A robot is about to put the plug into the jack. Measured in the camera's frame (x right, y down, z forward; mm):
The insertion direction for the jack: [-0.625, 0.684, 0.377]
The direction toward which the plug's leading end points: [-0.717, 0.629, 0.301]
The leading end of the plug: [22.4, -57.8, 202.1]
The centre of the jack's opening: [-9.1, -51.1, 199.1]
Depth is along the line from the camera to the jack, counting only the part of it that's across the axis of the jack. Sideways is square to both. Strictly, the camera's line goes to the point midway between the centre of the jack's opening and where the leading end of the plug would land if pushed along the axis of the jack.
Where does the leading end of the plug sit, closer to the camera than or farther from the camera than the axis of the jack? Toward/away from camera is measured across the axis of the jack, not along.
farther

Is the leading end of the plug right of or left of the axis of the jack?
right

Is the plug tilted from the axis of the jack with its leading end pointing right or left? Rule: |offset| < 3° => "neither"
left

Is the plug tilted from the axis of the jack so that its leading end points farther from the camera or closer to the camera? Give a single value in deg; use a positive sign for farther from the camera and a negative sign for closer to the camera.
-3.6
